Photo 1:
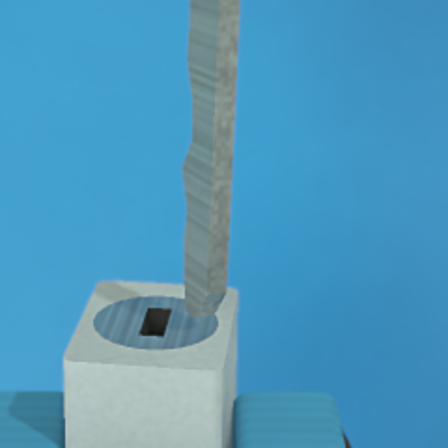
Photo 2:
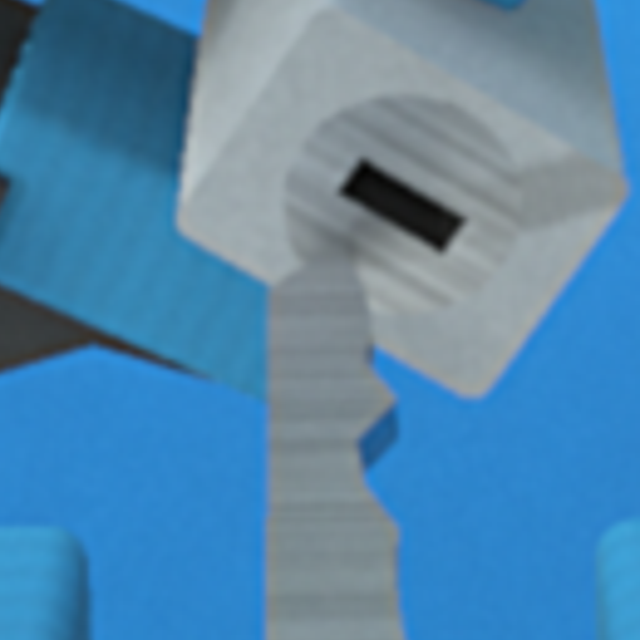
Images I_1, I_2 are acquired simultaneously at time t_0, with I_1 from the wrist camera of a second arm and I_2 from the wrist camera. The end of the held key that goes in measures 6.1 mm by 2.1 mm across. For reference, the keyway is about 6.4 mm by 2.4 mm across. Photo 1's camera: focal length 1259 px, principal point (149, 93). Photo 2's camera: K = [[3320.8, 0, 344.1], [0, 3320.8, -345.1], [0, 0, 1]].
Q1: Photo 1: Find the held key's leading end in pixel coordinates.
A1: (200, 312)

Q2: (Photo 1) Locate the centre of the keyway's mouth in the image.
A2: (155, 322)

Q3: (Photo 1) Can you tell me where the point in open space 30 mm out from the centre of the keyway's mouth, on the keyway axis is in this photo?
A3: (156, 16)

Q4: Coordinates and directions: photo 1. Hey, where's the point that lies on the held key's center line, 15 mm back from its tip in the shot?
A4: (206, 159)

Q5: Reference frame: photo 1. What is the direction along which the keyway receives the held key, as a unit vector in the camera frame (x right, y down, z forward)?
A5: [0.00, 0.97, 0.25]

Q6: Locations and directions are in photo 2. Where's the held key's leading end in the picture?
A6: (331, 276)

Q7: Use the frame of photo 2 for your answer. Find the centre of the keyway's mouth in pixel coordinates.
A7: (402, 205)

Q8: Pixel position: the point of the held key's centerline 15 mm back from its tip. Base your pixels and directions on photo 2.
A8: (335, 438)

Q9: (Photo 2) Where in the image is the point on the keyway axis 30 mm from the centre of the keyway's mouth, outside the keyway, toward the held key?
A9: (408, 518)

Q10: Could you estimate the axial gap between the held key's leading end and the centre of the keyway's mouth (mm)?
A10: 1.9

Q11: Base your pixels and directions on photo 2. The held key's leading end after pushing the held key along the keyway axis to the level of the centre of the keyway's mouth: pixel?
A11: (331, 259)

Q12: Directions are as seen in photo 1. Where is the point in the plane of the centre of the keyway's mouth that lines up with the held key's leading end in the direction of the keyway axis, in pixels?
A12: (200, 331)

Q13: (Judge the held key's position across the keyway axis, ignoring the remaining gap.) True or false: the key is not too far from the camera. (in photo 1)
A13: True

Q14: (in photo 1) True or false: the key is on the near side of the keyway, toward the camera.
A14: True

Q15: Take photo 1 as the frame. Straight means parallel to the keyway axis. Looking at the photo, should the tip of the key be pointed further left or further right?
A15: It should be pointed further right.

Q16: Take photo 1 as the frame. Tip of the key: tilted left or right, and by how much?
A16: Left by 2°

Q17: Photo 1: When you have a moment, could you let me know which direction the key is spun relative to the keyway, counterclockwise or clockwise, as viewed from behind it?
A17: Counterclockwise

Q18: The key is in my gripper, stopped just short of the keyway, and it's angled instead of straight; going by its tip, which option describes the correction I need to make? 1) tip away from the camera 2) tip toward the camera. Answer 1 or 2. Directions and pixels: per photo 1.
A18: 1

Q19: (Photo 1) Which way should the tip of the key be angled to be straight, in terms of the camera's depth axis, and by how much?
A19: Away from the camera, 2°

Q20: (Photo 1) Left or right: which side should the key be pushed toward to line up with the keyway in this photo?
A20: left

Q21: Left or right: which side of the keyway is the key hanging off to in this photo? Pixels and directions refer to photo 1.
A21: right

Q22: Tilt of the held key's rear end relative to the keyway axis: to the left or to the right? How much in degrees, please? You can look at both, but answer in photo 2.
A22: 1 deg right

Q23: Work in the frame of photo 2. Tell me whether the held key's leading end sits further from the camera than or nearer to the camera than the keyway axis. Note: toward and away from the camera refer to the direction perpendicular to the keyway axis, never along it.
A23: further

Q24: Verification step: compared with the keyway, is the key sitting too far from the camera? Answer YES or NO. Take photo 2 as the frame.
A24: YES
